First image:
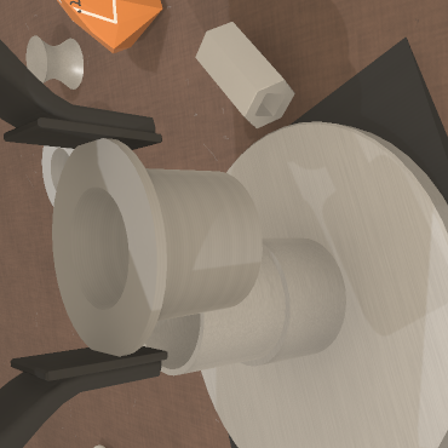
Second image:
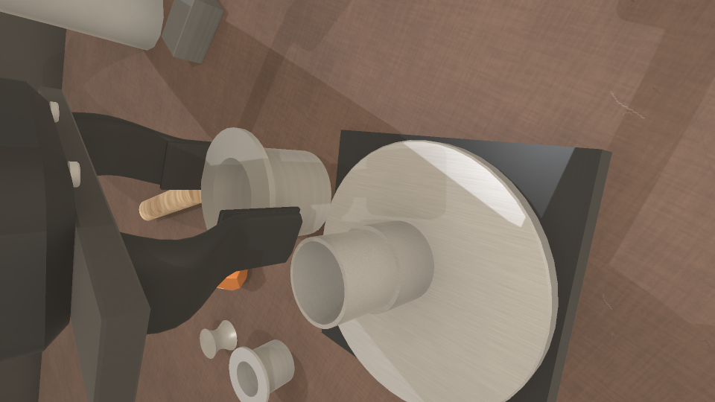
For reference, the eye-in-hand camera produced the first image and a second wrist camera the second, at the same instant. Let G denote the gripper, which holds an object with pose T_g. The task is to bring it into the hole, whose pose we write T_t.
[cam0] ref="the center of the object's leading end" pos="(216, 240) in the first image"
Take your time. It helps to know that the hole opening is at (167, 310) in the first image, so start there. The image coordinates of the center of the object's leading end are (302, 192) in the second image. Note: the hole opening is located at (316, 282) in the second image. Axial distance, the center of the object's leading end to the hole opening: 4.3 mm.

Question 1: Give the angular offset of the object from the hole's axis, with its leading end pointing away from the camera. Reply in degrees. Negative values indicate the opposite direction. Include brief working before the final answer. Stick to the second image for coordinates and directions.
Leading end at (302, 192)
20 mm back along its center line: (256, 194)
If it were straight, that would be at (254, 194)
The difference has a component of 1.6 px nearer to the camera
At about 1.5 px/mm, that's 1.6 / 1.5 = 1.1 mm
Its back end leans asin(1.1 / 20) = 3° that way, so its leading end points further from the camera
So: 3
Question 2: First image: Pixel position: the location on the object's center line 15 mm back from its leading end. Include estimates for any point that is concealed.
(161, 244)
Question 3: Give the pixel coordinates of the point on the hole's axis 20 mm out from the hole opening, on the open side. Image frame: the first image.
(97, 317)
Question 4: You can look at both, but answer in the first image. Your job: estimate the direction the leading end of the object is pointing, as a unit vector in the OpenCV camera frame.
[0.70, -0.07, 0.71]
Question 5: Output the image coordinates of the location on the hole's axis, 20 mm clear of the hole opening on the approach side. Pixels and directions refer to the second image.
(271, 294)
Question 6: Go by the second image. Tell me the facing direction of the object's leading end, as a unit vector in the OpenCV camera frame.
[0.67, -0.05, 0.74]
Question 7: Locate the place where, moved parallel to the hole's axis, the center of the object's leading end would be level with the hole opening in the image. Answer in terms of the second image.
(311, 192)
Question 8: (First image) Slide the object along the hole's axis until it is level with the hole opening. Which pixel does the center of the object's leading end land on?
(231, 240)
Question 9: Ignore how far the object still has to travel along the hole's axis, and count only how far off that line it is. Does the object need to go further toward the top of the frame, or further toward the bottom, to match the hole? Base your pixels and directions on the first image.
Further toward the bottom
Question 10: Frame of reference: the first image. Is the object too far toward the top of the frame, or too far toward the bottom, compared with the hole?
Too far toward the top
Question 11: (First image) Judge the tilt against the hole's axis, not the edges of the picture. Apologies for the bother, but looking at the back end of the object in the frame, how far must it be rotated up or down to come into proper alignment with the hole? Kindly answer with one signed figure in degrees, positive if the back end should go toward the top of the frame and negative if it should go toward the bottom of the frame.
+3°
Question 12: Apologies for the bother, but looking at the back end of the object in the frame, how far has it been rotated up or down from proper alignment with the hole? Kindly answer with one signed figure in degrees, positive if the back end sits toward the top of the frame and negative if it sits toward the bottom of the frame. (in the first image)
-3°
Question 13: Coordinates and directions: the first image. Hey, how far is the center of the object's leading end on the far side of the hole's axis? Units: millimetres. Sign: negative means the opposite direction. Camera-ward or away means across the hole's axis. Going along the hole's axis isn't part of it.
-31.1
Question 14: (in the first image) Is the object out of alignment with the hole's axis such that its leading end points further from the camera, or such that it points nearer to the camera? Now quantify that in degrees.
further, 1 degree
